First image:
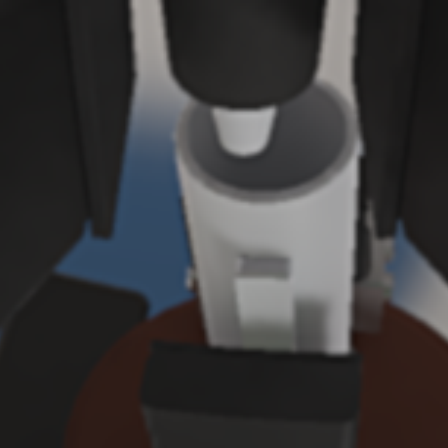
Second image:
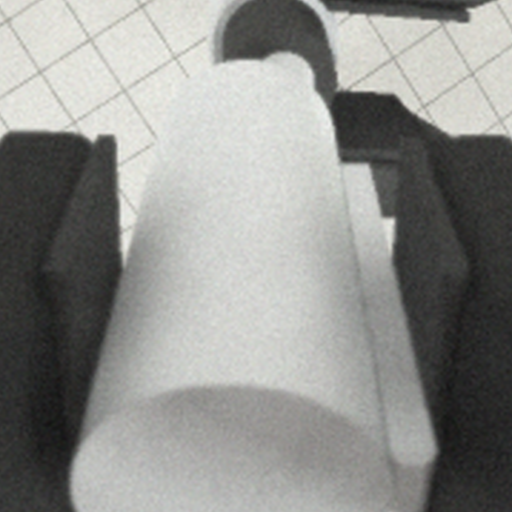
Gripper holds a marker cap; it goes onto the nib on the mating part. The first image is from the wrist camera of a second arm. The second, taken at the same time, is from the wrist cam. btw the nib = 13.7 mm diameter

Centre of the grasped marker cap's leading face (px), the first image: [266, 129]
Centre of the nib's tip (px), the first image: [243, 137]
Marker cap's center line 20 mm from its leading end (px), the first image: [273, 240]
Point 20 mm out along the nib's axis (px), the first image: [243, 260]
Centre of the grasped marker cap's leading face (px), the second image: [246, 140]
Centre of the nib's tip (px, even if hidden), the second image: [290, 112]
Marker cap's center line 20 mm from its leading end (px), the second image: [242, 243]
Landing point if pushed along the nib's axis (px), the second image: [245, 126]
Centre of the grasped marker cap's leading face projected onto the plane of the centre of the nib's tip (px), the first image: [266, 102]
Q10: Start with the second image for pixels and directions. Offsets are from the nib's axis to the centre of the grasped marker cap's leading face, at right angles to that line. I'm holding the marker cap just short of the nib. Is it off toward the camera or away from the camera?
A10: It's off away from the camera.
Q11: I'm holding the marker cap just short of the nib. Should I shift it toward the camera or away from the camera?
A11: I should shift it toward the camera.
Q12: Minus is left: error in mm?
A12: -5 mm
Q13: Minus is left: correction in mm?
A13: 5 mm
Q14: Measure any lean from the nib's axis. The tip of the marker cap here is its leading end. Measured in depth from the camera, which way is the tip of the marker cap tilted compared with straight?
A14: Toward the camera
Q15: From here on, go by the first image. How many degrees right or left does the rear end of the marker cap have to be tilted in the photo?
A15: 2.9° left.
